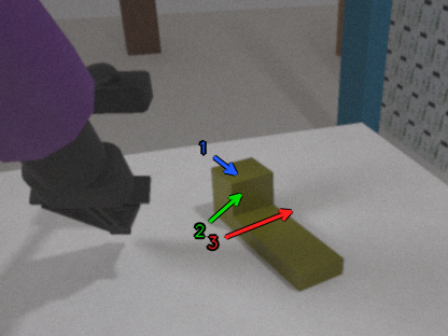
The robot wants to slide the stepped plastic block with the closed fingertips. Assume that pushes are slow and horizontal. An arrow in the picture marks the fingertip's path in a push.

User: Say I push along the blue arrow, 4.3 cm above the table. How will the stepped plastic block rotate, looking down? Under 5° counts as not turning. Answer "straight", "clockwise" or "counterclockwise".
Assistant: straight
